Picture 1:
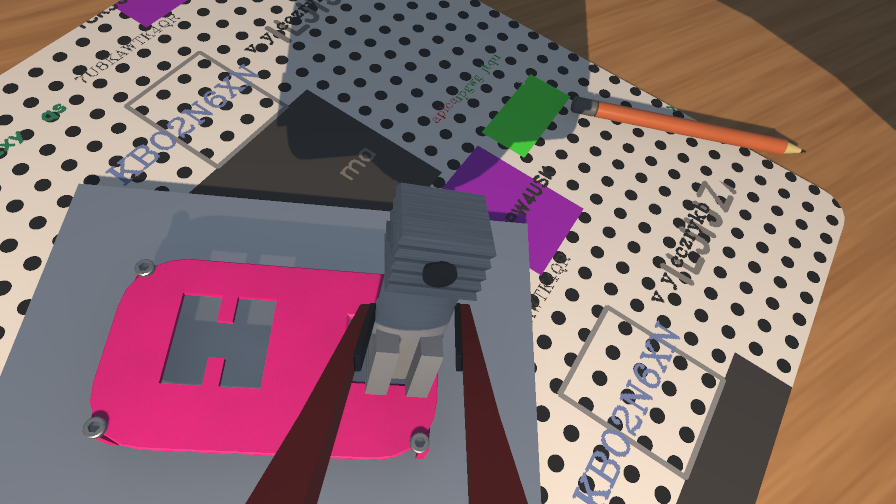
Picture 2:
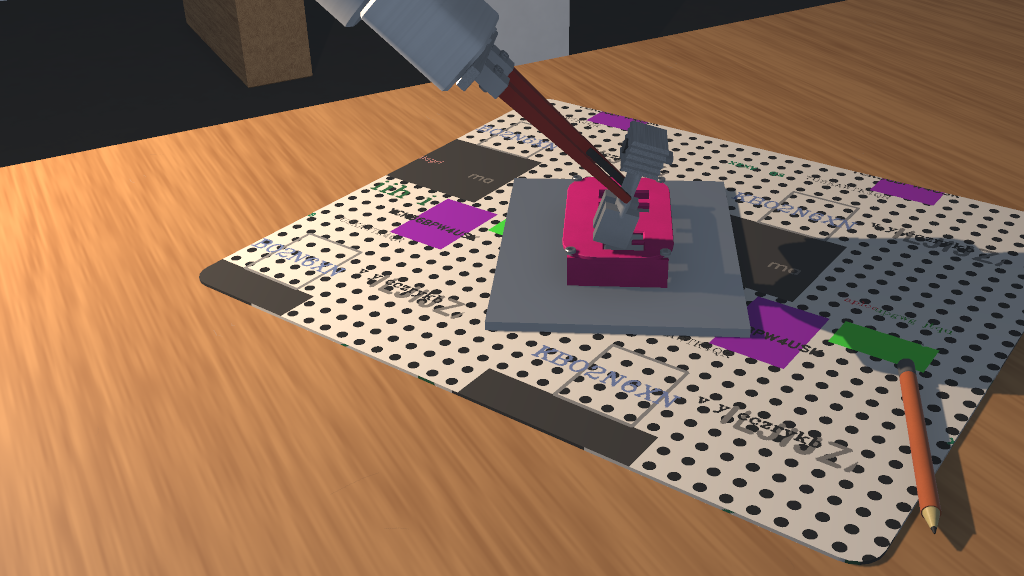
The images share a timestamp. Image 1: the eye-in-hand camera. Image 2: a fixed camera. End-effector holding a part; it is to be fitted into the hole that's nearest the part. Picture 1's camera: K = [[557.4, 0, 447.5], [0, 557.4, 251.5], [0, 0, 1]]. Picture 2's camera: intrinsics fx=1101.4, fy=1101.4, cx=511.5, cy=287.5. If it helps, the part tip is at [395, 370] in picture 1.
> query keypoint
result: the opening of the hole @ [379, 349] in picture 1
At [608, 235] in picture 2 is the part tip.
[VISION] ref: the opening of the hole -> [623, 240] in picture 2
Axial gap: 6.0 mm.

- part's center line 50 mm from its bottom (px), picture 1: [428, 270]
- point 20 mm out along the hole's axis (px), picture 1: [380, 329]
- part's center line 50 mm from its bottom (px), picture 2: [637, 166]
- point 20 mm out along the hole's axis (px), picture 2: [624, 209]
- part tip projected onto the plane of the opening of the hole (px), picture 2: [608, 244]
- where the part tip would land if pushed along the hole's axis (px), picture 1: [394, 375]

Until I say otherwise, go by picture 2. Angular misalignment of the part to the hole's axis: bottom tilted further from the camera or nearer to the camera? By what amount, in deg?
further, 6.9°

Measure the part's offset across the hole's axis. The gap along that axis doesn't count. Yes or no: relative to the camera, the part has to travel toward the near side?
No

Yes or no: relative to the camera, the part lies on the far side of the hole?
No

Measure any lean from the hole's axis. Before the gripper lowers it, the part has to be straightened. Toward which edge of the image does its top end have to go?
Left

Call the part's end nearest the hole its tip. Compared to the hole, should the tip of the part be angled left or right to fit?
Right.

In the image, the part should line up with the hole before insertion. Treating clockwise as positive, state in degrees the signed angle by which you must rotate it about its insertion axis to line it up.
+2.6°

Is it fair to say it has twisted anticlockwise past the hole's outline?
Yes

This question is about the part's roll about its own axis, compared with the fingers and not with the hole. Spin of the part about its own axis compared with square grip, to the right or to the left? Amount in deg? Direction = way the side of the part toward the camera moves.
right, 4.6°

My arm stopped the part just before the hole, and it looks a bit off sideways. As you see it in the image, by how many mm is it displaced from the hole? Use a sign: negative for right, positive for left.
+8.9 mm

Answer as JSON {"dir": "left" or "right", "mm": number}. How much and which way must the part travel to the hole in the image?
{"dir": "right", "mm": 8.9}

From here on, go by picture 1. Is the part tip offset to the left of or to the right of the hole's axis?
right

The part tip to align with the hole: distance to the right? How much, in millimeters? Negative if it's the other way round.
-6.4

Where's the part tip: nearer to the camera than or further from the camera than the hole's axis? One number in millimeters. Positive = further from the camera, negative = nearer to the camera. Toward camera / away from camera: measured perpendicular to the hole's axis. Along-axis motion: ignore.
-8.7
